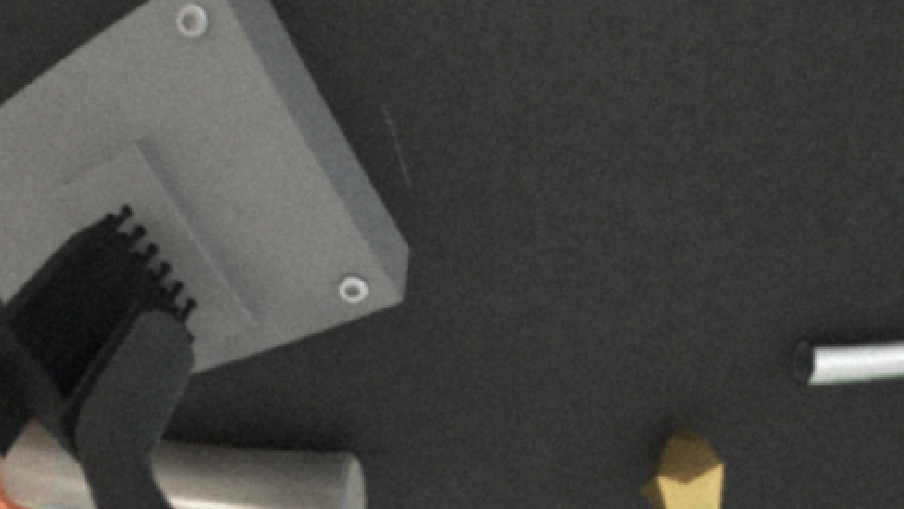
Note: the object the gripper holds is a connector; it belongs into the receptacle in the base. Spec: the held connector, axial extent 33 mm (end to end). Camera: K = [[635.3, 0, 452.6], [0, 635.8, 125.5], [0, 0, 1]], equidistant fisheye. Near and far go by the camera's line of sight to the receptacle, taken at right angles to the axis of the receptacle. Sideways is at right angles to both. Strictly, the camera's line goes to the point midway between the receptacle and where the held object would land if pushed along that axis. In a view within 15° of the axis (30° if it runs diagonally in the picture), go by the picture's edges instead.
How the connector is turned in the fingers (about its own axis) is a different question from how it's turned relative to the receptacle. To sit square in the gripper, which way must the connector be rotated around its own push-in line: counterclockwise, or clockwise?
It must be rotated clockwise, by 24.1 degrees.
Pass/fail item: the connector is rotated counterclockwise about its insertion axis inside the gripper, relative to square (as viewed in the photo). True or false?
True
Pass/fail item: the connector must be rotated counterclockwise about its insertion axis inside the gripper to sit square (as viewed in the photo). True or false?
False
